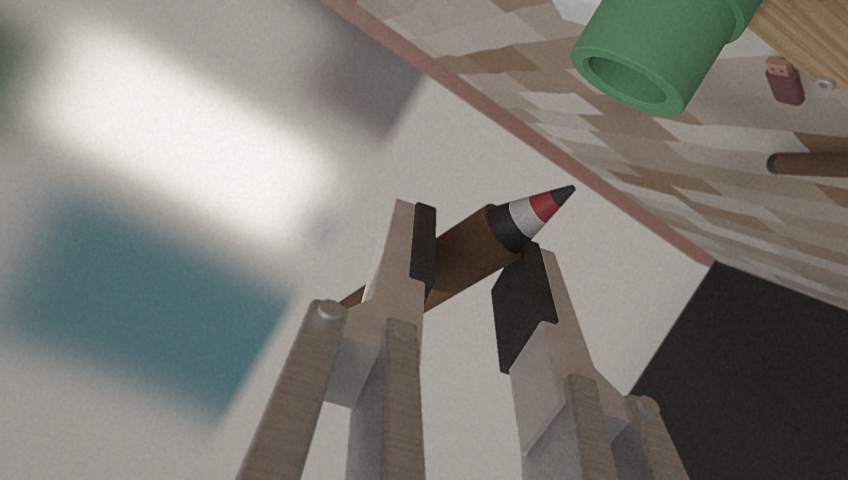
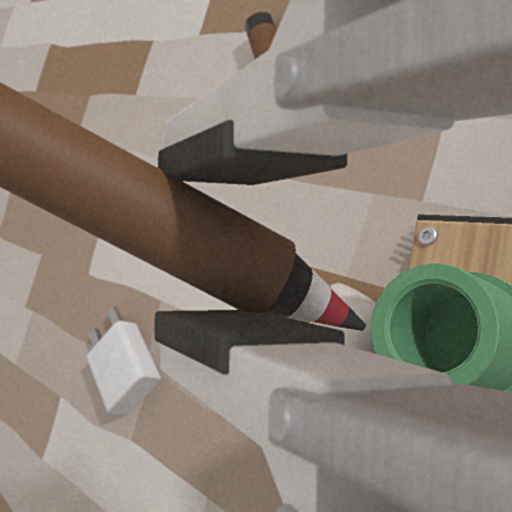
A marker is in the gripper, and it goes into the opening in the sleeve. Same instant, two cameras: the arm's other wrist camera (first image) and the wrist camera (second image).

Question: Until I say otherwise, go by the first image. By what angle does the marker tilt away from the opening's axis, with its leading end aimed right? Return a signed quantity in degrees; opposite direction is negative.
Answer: 26

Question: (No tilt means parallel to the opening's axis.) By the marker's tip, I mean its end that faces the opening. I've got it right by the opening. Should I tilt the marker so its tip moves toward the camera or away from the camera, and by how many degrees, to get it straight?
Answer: Tip away from the camera, 24°

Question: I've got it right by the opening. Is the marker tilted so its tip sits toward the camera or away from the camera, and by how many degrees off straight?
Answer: Tip toward the camera, 24°

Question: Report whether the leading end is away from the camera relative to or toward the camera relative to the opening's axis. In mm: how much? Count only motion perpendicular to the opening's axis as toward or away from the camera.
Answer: Away, 2.8 mm

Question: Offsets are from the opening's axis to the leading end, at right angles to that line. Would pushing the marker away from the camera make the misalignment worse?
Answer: Yes

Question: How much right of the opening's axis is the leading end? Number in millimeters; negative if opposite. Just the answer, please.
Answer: 3.0
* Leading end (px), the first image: [574, 187]
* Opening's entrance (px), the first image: [624, 83]
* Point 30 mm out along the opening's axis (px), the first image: [560, 186]
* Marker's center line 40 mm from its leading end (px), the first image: [457, 259]
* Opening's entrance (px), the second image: [429, 327]
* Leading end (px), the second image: [363, 327]
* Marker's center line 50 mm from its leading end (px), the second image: [154, 216]
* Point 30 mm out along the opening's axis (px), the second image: [367, 308]
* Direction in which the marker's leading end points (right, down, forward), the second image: [0.87, 0.46, 0.17]
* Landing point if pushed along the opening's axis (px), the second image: [421, 342]
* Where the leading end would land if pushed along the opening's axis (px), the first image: [632, 92]

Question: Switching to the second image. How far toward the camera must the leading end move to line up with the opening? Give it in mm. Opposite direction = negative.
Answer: 1.0

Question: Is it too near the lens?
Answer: No
